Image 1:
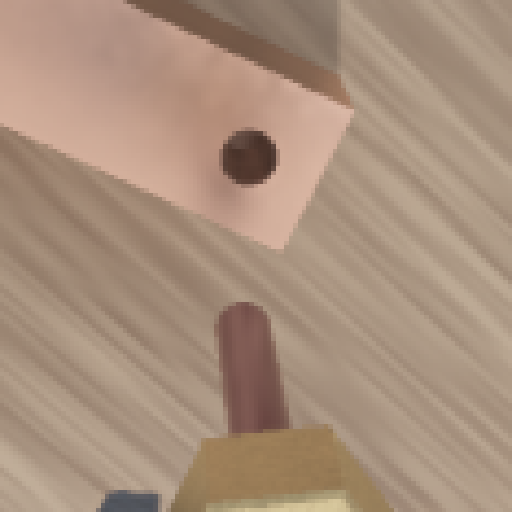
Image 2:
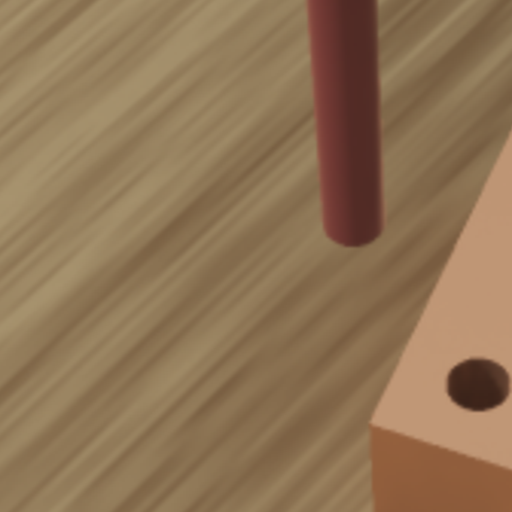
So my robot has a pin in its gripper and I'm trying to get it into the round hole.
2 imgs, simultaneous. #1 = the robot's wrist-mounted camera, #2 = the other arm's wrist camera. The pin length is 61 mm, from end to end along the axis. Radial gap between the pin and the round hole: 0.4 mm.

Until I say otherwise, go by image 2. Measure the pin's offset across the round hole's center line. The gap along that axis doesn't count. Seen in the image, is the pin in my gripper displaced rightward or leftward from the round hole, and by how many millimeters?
Leftward, 11.9 mm
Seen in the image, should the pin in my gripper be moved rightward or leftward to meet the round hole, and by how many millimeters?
Rightward, 11.9 mm
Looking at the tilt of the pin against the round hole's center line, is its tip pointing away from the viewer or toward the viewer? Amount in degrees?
away, 1 degree
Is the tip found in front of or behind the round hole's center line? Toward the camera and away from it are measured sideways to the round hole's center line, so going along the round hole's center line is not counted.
behind
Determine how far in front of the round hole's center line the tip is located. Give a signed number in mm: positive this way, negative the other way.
-0.9
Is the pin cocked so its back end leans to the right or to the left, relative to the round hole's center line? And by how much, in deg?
0 degrees
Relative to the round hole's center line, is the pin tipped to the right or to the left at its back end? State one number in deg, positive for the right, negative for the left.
0
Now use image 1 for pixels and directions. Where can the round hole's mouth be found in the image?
[249, 157]
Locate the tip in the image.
[243, 328]
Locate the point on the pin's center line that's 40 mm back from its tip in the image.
[269, 488]
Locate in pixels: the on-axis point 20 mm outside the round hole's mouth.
[257, 205]
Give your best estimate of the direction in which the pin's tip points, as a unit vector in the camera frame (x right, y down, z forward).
[-0.01, -0.35, 0.94]
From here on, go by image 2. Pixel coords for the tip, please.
[353, 221]
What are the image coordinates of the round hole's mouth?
[478, 384]
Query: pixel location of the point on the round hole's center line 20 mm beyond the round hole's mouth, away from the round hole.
[480, 263]
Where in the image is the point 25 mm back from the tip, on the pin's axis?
[343, 38]
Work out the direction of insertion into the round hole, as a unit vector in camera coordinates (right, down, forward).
[0.02, 0.52, 0.86]
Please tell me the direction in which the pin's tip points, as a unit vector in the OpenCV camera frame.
[0.02, 0.50, 0.86]
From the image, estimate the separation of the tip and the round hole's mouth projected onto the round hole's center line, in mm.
25.5 mm
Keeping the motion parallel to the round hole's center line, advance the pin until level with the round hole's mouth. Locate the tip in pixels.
[361, 379]
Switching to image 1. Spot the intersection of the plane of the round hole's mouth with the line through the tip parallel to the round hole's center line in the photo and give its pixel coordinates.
[234, 256]
